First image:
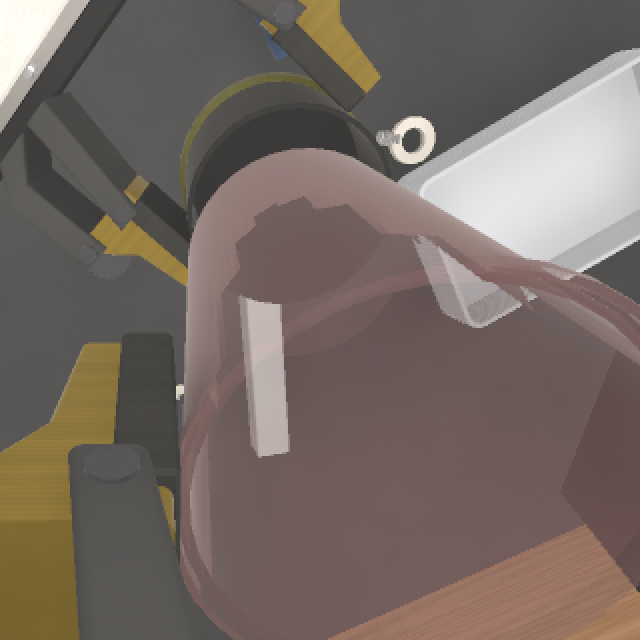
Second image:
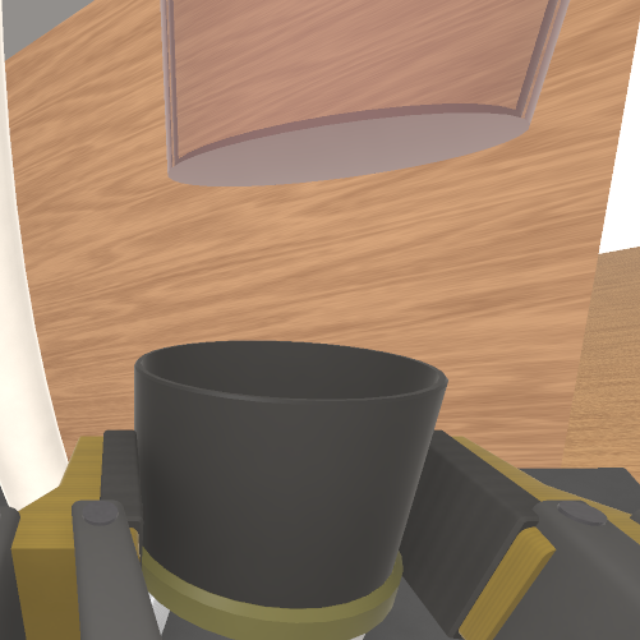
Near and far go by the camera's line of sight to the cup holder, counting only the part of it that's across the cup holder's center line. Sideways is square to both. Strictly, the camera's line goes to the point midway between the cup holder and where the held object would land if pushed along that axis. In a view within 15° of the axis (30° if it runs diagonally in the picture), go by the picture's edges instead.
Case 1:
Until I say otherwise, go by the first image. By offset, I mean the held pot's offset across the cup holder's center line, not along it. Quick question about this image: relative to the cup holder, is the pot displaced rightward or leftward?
It's displaced leftward.
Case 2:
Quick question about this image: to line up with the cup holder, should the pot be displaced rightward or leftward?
It should be displaced rightward.
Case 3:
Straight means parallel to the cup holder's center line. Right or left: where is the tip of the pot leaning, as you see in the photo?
left
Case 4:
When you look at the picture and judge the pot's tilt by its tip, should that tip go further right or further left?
The tip should go further right.
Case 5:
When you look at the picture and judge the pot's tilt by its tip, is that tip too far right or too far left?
The tip is too far left.
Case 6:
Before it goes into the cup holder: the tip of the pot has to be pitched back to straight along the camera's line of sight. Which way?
Toward the lens
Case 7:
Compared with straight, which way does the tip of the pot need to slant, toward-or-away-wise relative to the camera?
Toward the camera
